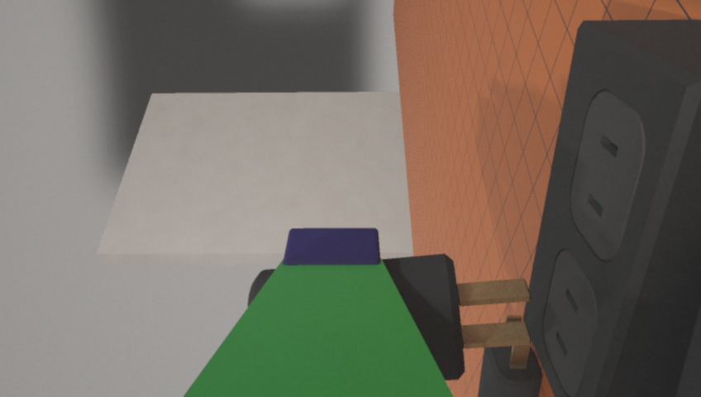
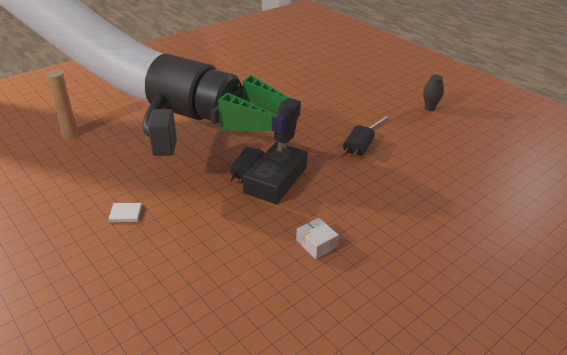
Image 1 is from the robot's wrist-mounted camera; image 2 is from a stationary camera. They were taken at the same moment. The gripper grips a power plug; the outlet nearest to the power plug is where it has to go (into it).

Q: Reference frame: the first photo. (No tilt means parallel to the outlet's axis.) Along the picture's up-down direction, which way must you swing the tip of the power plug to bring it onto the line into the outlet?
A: Downward
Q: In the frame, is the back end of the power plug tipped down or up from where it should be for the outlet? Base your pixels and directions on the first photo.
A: down
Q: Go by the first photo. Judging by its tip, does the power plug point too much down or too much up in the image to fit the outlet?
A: up
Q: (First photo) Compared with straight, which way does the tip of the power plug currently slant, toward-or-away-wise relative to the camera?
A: Toward the camera
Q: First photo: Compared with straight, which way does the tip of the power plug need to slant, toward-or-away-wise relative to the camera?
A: Away from the camera
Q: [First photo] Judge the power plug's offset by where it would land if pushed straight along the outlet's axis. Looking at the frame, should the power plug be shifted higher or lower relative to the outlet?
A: Lower
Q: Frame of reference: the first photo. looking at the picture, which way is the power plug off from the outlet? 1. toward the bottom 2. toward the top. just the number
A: 2
